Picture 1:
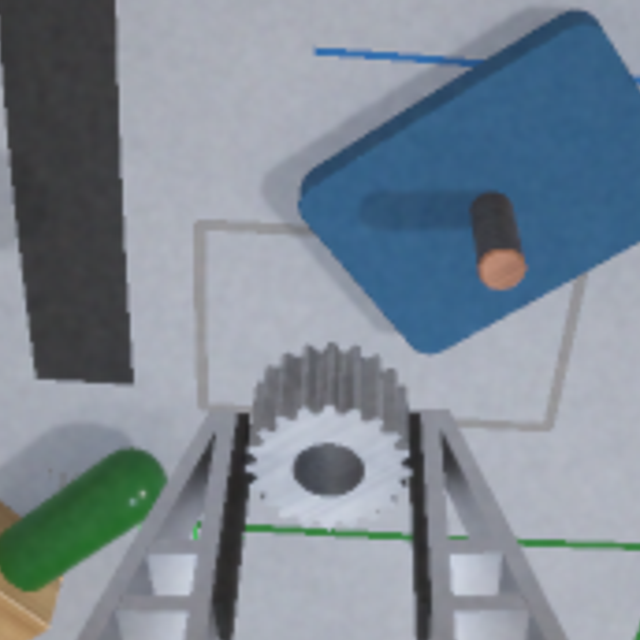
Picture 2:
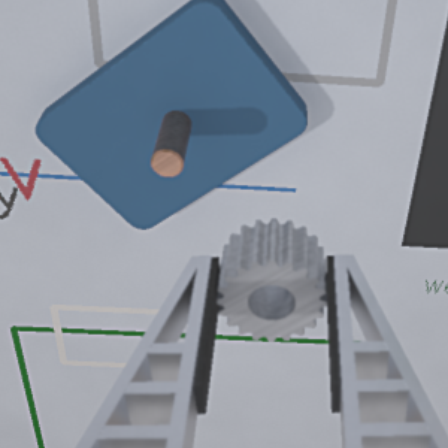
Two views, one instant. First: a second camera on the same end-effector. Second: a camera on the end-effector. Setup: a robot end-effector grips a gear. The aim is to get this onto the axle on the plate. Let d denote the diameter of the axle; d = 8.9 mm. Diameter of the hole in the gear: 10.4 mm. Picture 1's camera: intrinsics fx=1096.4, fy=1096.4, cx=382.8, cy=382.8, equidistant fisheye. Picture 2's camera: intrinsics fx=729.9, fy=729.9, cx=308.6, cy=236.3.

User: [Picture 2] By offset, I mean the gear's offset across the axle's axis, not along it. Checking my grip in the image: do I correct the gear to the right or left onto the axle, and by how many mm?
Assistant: Left, 29.5 mm
